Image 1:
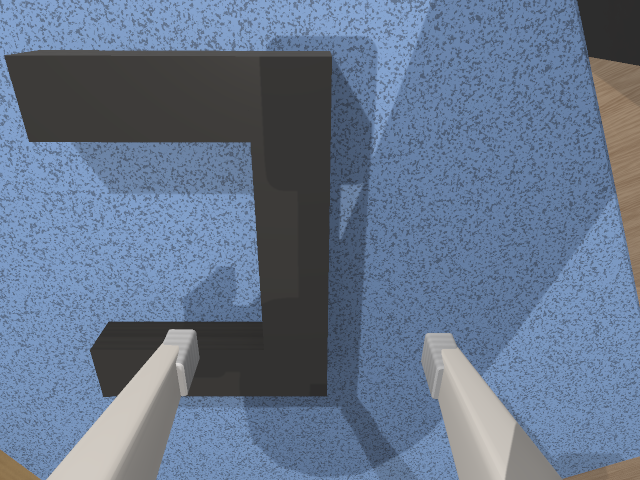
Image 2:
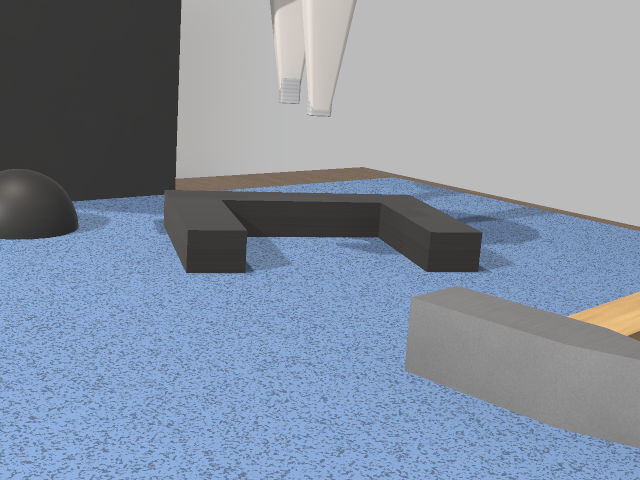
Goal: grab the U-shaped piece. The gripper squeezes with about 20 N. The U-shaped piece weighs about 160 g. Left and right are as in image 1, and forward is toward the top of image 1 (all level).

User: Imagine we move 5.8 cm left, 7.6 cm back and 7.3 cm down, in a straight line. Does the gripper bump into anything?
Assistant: Yes.

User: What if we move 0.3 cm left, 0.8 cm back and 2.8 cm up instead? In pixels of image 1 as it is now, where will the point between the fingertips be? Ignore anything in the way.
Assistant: (298, 443)
